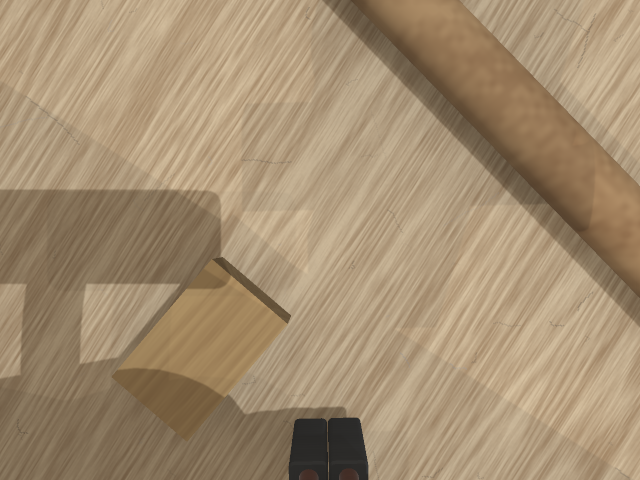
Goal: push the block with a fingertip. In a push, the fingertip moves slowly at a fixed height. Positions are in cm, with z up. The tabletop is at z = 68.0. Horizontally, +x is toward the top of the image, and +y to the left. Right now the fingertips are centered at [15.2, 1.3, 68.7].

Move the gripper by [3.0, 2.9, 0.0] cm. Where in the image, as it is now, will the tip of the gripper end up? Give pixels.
[221, 340]

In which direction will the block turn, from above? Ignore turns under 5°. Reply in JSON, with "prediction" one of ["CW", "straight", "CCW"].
{"prediction": "CCW"}

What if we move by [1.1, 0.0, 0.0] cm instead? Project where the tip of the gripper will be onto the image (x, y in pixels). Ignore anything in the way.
[327, 412]
